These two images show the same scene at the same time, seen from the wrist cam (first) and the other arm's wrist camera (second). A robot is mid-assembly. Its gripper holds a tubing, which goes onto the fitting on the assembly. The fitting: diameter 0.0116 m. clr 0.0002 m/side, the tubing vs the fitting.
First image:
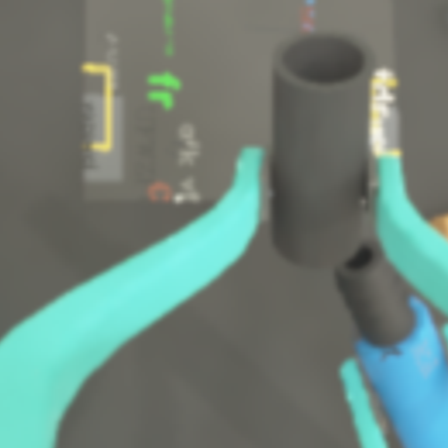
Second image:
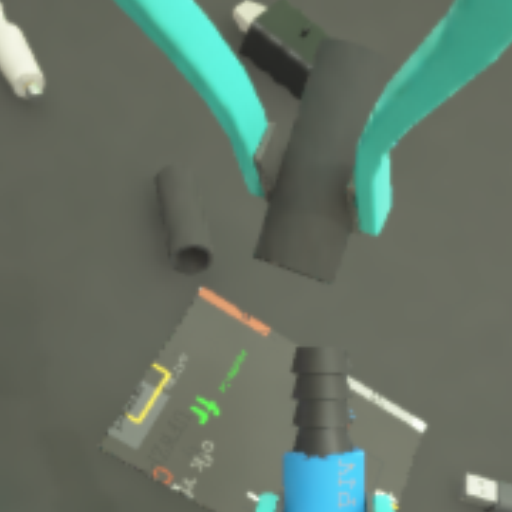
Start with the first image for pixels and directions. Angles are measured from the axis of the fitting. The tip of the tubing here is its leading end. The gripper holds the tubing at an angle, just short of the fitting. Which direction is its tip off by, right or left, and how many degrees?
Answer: Left, 19.7 degrees

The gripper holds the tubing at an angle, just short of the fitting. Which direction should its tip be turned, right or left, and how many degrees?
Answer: Right, 19.7 degrees

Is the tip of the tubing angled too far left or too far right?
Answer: Too far left

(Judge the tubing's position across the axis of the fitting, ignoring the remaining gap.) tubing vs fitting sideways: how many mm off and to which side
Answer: 5.0 mm, left

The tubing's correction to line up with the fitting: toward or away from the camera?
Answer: Away

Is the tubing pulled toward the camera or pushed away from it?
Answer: pulled

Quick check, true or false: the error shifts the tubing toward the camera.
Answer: True
